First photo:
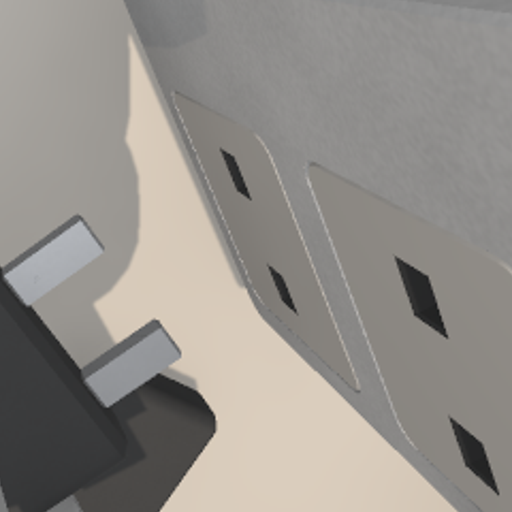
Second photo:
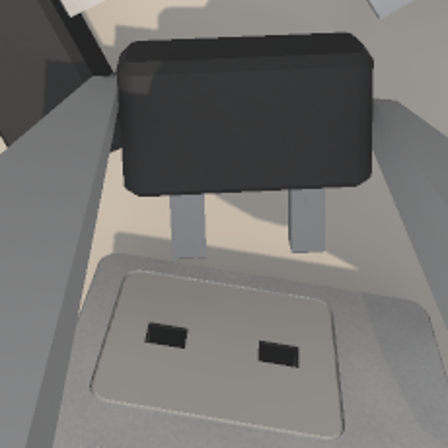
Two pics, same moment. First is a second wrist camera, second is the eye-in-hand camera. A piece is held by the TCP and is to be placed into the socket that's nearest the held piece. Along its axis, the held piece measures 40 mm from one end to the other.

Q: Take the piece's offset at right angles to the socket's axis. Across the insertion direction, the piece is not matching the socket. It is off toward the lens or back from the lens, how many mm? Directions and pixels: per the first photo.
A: Toward the lens, 0.8 mm.
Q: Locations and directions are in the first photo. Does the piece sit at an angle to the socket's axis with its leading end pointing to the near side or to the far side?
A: Near side
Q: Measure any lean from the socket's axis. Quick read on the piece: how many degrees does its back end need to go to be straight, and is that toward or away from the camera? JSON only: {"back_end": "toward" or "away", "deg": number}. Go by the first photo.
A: {"back_end": "toward", "deg": 4.8}
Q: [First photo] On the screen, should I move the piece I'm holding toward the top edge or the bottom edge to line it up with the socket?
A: bottom
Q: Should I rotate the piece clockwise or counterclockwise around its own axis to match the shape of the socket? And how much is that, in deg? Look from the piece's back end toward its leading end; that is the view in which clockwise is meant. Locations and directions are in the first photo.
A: 6.6° clockwise
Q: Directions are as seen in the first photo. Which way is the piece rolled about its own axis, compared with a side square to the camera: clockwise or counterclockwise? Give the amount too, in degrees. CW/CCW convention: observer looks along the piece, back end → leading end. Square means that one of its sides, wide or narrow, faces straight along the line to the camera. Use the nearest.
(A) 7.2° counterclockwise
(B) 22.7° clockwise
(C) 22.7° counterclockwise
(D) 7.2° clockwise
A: B
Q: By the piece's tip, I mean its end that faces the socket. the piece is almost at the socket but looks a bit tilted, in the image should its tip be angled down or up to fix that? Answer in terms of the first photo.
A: its tip should be angled down.
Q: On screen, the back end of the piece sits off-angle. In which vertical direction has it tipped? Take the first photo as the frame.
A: Down
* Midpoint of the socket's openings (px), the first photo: [259, 233]
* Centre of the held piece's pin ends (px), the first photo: [132, 284]
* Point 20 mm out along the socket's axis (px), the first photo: [144, 292]
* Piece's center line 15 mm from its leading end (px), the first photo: [54, 338]
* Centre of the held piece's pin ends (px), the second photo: [248, 250]
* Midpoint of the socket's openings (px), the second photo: [222, 344]
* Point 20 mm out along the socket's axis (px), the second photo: [236, 255]
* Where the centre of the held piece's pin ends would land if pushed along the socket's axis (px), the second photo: [233, 345]
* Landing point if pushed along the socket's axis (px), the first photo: [254, 222]
